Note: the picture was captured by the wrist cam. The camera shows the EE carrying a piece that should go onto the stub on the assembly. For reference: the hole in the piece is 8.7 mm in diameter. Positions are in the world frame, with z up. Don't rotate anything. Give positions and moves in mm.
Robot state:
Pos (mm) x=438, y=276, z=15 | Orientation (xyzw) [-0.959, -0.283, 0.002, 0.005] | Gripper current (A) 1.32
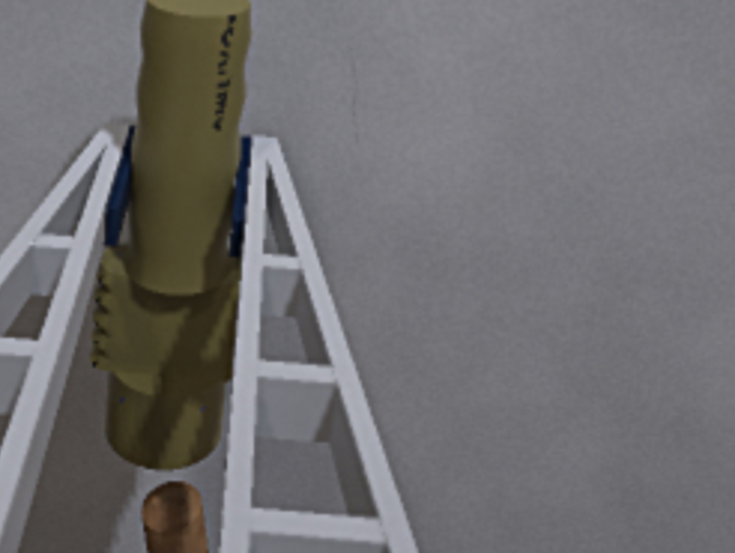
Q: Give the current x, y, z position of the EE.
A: x=438, y=276, z=15
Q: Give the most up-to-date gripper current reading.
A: 1.32 A
